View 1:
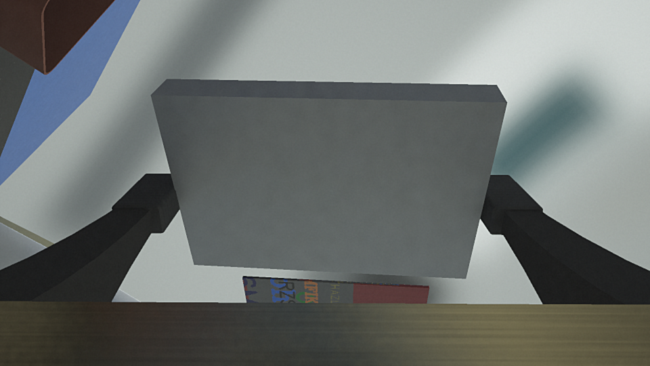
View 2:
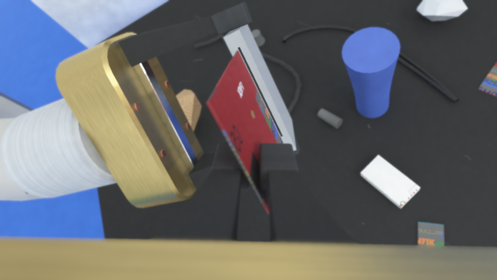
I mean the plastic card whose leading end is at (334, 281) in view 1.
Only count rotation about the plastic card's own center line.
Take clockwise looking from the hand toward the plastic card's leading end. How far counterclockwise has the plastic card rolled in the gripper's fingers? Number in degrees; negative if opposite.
27

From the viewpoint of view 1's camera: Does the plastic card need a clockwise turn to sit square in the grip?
no

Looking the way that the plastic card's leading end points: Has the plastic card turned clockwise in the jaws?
no

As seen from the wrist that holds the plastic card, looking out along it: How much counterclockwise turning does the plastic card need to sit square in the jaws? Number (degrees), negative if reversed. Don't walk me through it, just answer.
-27
